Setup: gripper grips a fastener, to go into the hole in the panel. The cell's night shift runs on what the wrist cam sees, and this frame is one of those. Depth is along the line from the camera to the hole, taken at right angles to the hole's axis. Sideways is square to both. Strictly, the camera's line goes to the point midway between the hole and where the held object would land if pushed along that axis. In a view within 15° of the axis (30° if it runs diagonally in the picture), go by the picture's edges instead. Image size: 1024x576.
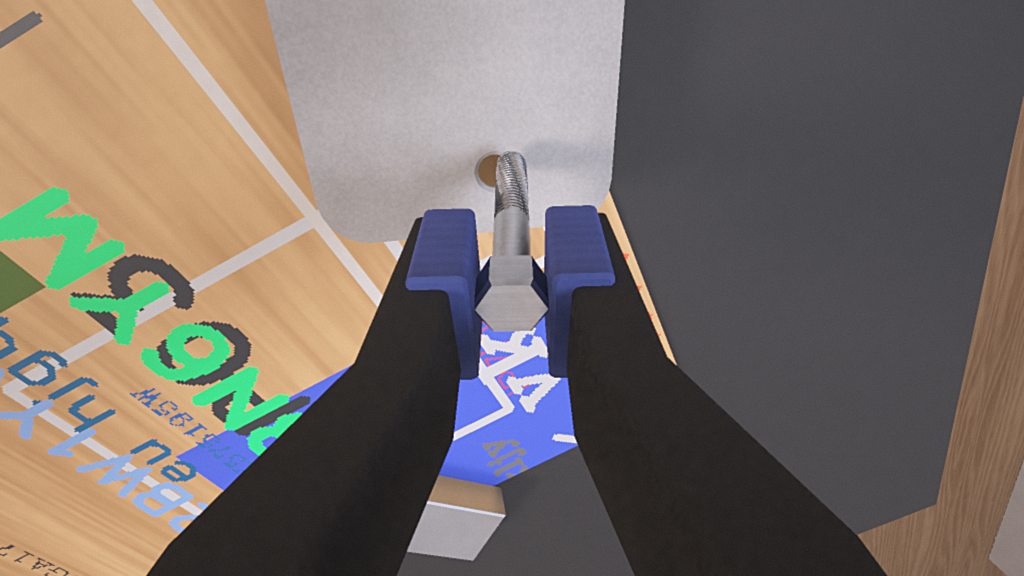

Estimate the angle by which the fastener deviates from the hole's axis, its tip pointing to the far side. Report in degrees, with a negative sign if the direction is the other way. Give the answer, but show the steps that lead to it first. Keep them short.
Tip at (511, 164)
30 mm back along its center line: (511, 256)
If it were straight, that would be at (547, 216)
The difference has a component of 19.3 px to the far side
At about 6.3 px/mm, that's 19.3 / 6.3 = 3.1 mm
Its tail end leans asin(3.1 / 30) = 6° that way, so its tip points to the near side
=> -6
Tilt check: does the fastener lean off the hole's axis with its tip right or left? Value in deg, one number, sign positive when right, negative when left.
14
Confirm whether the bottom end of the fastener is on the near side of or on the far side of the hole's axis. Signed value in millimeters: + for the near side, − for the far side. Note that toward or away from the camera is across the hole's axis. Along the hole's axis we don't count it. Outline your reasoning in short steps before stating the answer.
Tip at (511, 164), hole at (495, 172)
Gap along the axis ≈ 5.5 mm
Pushed straight in, it lands at (507, 157)
Its miss has a component of 5.7 px to the near side
Scale that way ≈ 4.74 px/mm
Offset = 5.7 / 4.74 = 1.2 mm
=> 1.2
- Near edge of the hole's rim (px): (486, 157)
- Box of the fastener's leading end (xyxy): [497, 150, 526, 177]
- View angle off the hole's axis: 16°
